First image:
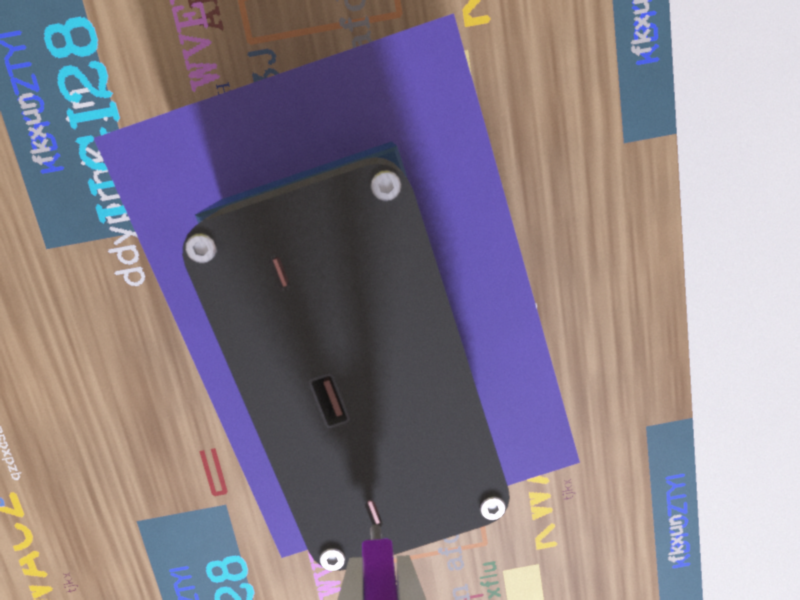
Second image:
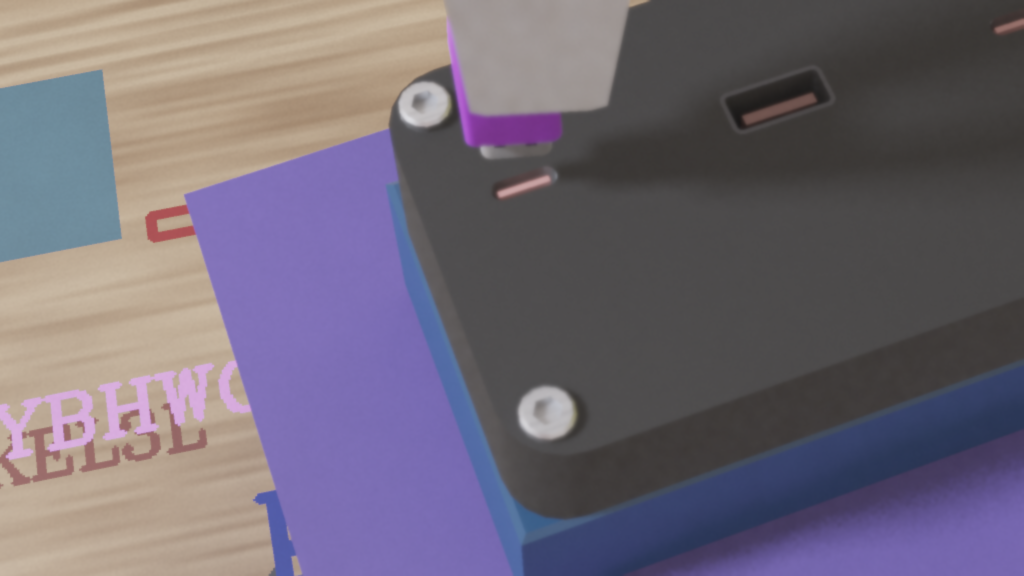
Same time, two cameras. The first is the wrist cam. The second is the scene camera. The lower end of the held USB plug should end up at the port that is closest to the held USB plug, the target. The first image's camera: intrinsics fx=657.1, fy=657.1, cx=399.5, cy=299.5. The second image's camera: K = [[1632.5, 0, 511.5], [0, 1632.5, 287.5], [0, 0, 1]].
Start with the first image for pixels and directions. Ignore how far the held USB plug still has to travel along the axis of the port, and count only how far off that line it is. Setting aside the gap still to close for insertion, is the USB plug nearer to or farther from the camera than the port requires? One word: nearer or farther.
farther
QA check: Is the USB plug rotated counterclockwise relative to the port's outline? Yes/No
No
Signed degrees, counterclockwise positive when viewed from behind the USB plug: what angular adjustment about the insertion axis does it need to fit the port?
+17.4
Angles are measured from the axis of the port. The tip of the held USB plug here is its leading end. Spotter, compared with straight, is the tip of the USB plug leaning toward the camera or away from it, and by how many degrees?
Toward the camera, 2.1°
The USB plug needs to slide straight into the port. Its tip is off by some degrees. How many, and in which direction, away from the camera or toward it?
2.1 degrees, toward the camera.
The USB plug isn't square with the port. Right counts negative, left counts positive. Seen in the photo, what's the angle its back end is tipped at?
-1.5°
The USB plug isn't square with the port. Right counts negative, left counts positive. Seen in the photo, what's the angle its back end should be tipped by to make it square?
1.5°
